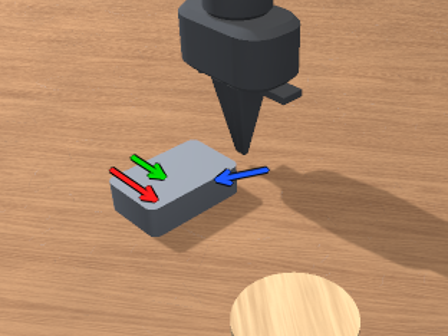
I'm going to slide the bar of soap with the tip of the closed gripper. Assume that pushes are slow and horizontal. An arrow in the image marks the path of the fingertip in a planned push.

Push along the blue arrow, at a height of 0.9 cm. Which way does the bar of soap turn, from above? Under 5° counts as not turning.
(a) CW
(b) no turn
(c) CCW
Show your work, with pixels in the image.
The push goes from [266, 169] to [217, 179].
In the image, it goes mostly left.
The center of mass is at [175, 185].
The push's line passes through the center of mass.
Pushing left, through the center of mass, slides it with almost no turn.
Answer: b
